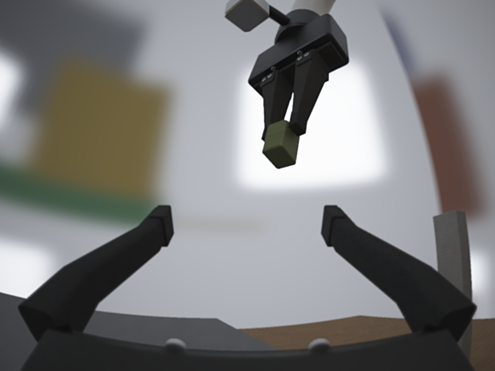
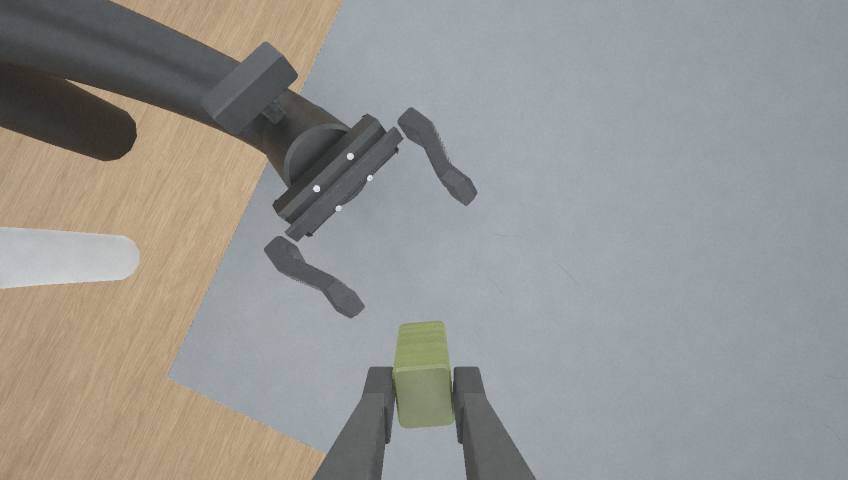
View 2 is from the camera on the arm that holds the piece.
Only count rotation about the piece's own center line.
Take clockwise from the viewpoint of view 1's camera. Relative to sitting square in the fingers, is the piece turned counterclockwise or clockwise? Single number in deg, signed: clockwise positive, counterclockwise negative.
6

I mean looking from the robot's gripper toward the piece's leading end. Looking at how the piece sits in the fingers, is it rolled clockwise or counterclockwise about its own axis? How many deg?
Counterclockwise, 6°

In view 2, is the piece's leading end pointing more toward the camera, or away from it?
Away

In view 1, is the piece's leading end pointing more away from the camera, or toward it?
Toward
